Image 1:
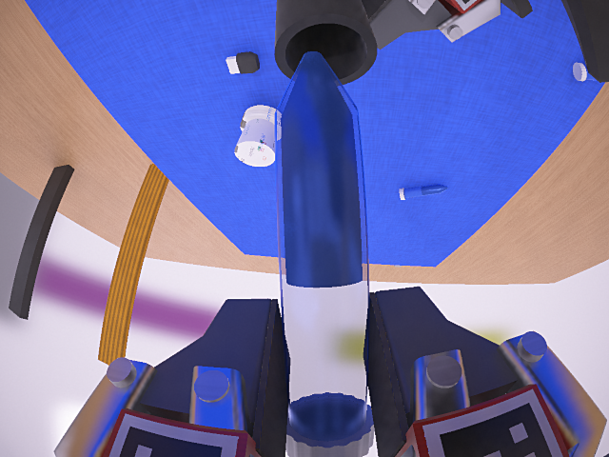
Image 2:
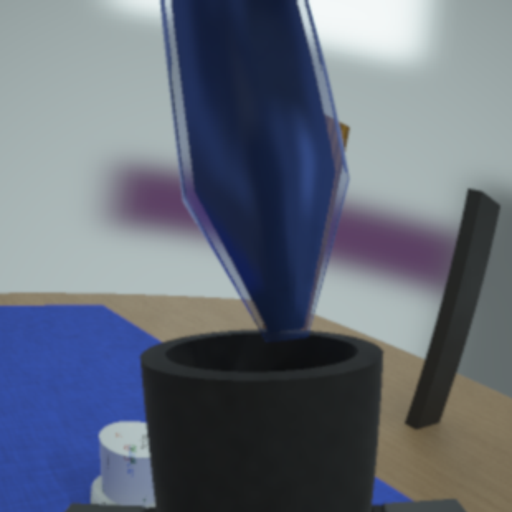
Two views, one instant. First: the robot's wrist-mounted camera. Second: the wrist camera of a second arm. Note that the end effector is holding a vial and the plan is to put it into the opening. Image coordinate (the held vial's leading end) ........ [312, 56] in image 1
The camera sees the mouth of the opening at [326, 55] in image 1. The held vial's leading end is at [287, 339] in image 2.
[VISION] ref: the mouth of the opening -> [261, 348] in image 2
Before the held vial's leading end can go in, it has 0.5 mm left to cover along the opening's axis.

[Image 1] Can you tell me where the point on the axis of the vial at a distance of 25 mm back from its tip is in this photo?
[319, 169]
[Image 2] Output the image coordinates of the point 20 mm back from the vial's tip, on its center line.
[257, 137]
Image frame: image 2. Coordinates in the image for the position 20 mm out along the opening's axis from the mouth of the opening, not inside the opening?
[254, 125]
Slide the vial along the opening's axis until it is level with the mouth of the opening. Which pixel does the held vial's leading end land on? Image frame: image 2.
[287, 344]
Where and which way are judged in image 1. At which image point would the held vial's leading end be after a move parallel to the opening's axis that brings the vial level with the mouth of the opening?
[312, 55]
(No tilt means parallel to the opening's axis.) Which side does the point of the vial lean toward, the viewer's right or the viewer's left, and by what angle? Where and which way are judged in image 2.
The viewer's right, 6°
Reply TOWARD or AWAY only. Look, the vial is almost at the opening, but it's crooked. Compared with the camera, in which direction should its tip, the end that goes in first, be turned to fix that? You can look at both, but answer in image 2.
AWAY
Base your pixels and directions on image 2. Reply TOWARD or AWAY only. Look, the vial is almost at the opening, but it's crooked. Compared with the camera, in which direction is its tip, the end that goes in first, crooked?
TOWARD
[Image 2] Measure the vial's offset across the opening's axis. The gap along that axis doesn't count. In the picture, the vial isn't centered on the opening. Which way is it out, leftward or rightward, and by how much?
Rightward, 2 mm
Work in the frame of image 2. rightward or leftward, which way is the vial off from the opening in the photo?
rightward
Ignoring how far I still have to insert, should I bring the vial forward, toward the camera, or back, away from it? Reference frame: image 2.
I should bring it forward.
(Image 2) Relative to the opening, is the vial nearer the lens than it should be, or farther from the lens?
Farther
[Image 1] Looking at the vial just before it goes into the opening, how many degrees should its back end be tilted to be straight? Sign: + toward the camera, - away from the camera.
+11°
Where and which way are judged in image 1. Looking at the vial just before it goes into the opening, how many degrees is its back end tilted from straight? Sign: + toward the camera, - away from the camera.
-11°
